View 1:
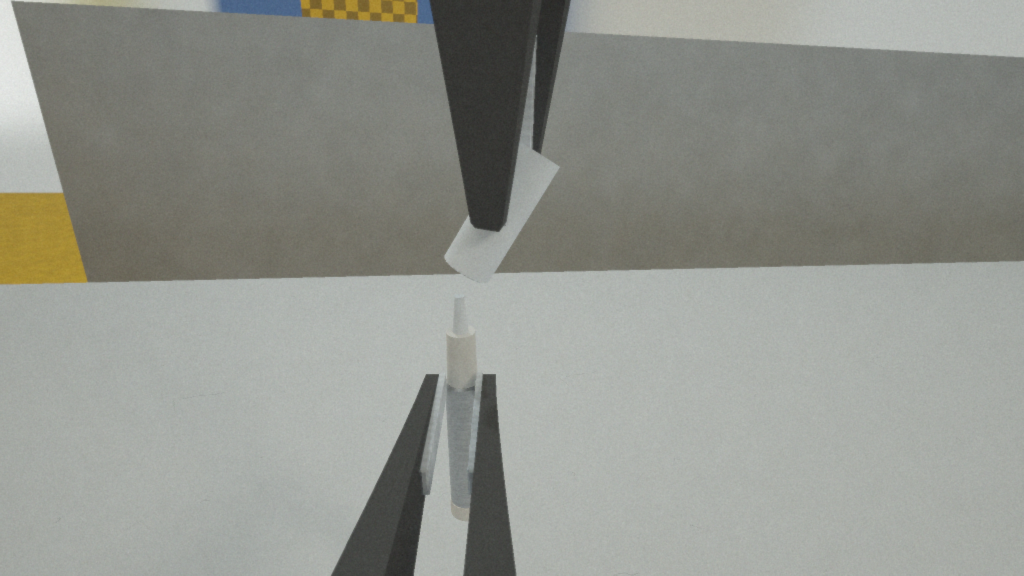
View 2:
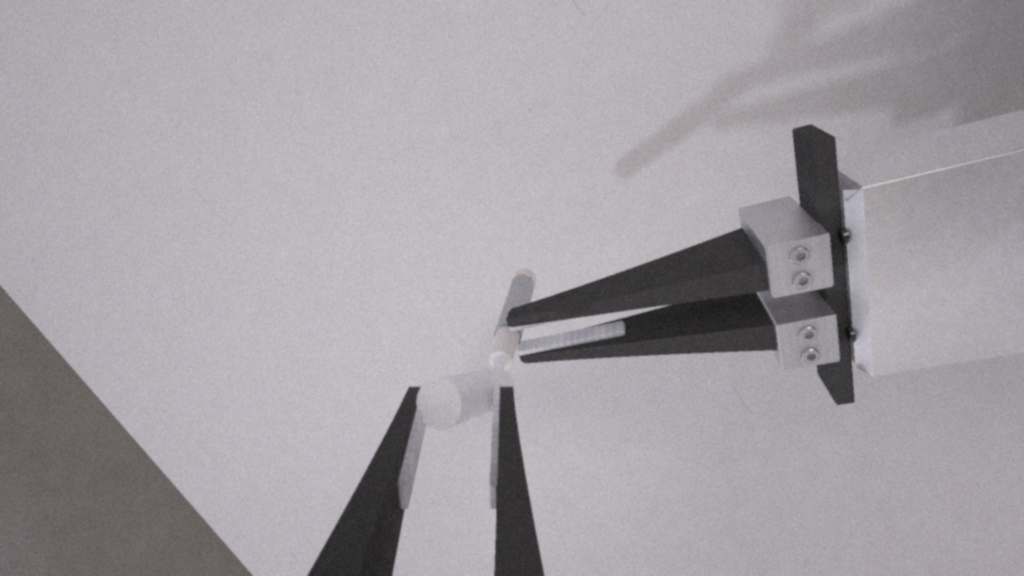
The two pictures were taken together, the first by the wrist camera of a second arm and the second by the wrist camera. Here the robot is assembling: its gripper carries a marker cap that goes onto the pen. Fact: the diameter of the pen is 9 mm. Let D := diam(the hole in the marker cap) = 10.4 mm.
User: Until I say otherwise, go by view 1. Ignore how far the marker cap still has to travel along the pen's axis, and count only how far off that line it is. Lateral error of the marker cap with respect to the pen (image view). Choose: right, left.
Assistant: Right
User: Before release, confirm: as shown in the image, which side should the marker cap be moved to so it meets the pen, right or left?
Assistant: Left
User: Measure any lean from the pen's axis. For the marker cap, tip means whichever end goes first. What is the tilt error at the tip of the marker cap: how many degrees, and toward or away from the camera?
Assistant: 5° toward the camera
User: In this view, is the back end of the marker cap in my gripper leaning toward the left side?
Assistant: No
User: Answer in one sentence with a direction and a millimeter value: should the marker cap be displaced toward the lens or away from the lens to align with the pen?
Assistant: It should be displaced 2.8 mm away from the lens.
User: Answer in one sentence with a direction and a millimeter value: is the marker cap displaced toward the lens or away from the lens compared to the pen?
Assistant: It is displaced 2.8 mm toward the lens.
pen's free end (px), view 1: [459, 295]
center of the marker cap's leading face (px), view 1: [466, 270]
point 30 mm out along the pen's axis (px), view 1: [455, 185]
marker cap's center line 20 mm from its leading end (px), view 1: [506, 203]
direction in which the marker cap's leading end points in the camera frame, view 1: [-0.52, 0.82, 0.23]
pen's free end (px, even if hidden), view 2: [494, 379]
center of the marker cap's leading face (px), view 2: [495, 388]
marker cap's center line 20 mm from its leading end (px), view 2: [465, 396]
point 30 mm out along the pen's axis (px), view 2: [476, 442]
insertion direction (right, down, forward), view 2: [0.15, -0.46, 0.88]
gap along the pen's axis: 8.6 mm
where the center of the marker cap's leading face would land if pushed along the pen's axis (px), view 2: [500, 372]
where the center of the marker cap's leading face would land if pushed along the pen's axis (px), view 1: [467, 300]
